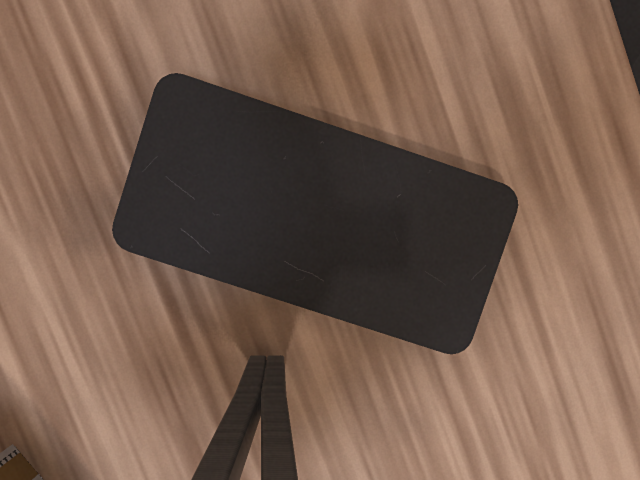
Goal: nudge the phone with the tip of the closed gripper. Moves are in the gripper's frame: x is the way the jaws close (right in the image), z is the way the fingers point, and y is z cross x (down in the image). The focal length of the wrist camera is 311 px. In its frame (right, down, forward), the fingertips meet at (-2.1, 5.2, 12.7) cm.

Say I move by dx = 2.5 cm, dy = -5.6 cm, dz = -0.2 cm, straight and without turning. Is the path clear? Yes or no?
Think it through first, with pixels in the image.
Path of the gripper's tip: (267, 367) to (332, 244)
Height above the table: 0.5 cm to 2.7 cm
Nothing is in the way.
Answer: Yes
